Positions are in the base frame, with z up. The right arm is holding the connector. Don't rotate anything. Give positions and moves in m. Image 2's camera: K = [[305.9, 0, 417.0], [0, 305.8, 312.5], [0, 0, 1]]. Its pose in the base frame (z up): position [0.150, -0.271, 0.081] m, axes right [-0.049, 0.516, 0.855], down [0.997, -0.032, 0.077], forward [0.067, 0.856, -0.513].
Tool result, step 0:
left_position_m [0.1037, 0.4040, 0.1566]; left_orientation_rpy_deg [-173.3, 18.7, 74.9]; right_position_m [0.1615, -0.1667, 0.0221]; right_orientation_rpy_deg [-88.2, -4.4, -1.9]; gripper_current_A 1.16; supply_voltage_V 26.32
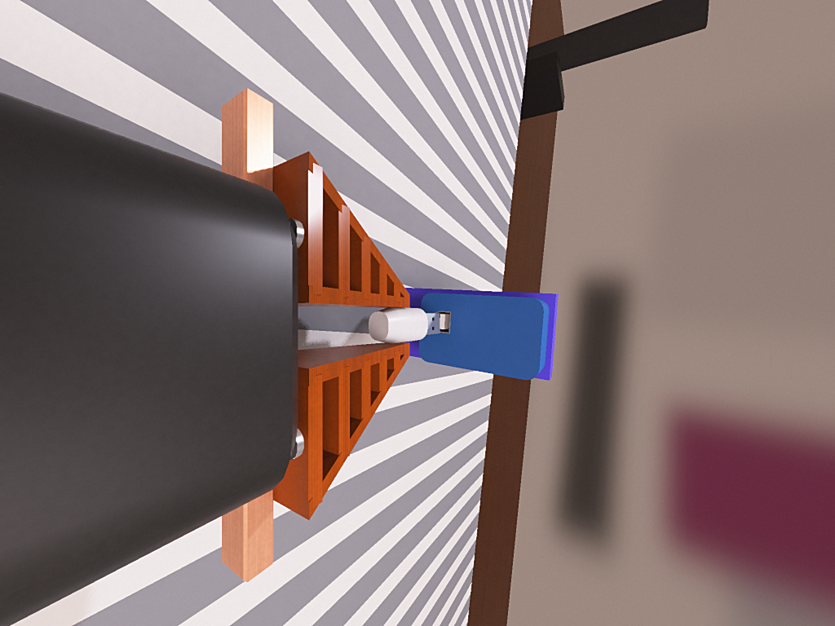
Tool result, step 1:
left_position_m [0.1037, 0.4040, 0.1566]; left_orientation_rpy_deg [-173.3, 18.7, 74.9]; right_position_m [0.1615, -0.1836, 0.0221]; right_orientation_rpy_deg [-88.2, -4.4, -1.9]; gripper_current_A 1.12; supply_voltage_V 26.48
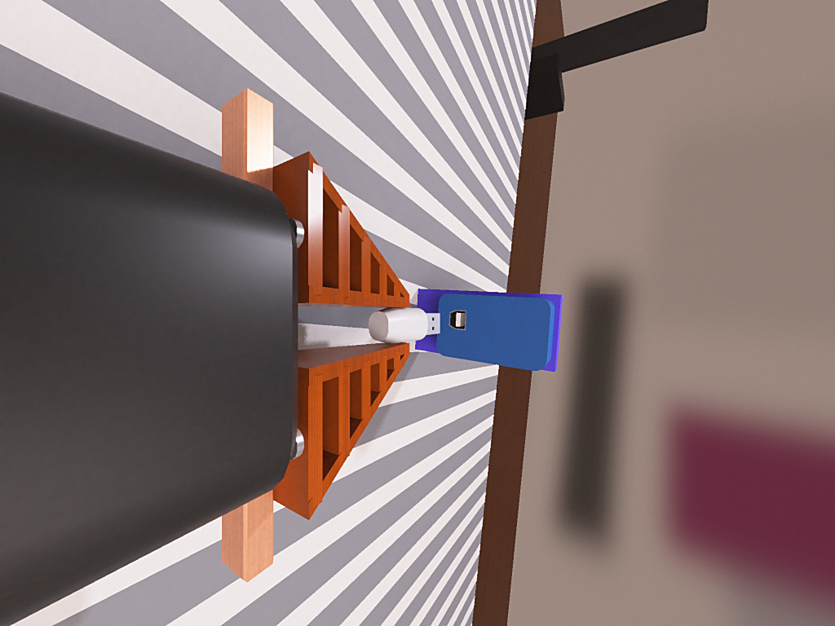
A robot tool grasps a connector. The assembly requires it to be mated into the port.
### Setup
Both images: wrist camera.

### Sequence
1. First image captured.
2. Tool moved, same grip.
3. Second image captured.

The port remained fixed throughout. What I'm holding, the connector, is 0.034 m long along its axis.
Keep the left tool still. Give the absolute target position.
[0.1037, 0.4040, 0.1566]
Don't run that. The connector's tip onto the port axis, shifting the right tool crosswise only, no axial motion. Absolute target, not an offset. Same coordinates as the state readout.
[0.1611, -0.1836, 0.0233]
